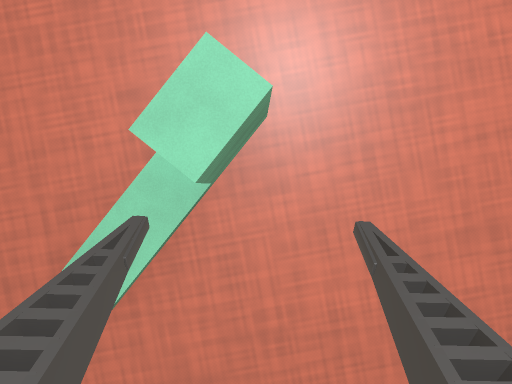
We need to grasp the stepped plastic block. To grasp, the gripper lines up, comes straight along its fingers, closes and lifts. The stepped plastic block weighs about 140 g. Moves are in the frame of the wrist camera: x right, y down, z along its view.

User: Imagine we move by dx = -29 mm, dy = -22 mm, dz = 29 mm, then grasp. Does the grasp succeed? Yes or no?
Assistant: No

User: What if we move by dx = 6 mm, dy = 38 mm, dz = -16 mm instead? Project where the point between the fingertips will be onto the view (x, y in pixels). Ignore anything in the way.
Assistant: [267, 330]
